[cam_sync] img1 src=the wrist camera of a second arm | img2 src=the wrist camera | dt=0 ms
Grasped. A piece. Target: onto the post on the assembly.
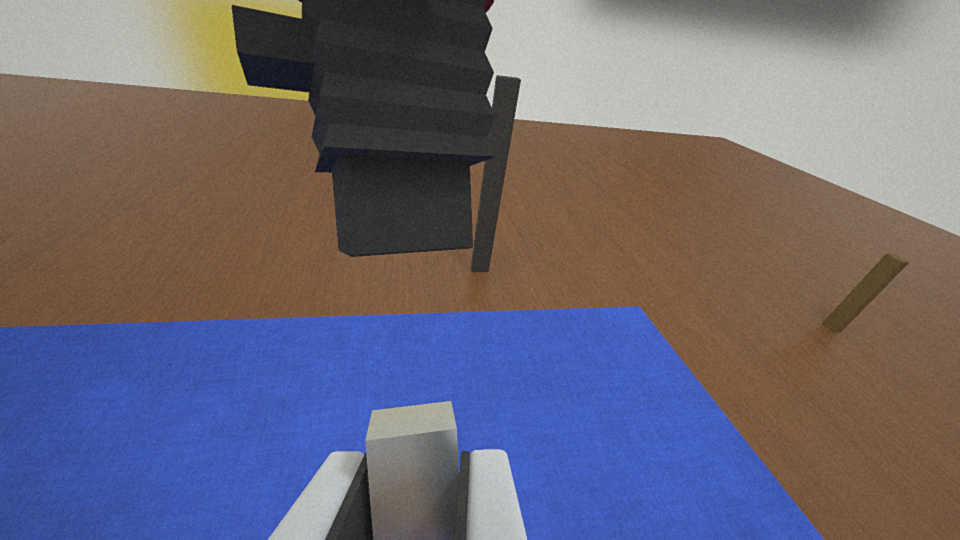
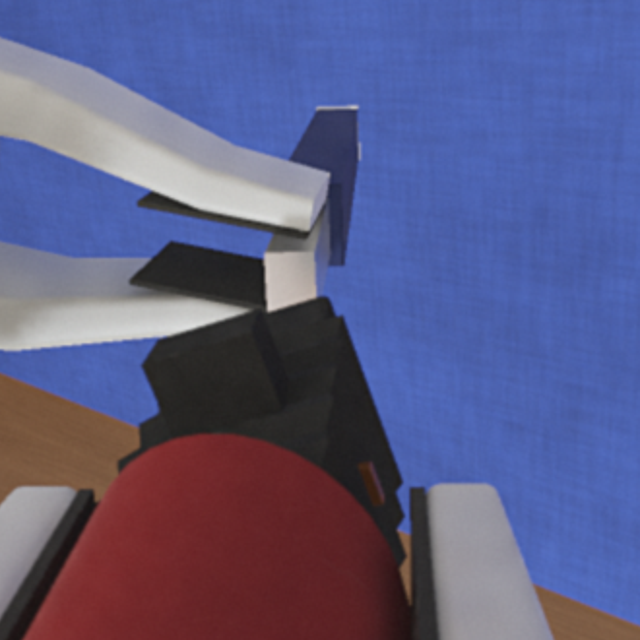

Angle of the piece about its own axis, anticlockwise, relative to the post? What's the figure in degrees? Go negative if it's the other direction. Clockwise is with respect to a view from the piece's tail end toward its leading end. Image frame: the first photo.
16.9
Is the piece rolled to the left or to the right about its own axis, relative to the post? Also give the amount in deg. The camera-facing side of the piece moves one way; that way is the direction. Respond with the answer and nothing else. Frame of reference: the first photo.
16.9 degrees right
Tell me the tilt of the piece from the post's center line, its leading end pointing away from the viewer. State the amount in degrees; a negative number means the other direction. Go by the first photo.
0.0
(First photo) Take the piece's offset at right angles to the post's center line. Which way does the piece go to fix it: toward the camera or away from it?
Toward the camera, 4.5 mm.
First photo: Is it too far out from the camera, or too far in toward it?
Too far out from the camera, 4.5 mm.
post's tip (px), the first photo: (412, 419)
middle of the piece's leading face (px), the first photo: (404, 250)
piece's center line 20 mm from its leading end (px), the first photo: (395, 111)
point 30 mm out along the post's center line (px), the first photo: (399, 214)
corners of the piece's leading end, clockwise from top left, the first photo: (337, 251), (442, 245), (475, 248), (349, 257)
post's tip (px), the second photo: (291, 288)
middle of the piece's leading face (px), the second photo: (301, 367)
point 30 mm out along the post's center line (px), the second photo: (260, 387)
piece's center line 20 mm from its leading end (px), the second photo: (280, 468)
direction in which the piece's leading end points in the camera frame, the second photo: [0.02, -0.22, 0.98]
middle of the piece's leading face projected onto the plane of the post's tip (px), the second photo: (318, 289)
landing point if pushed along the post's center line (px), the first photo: (413, 404)
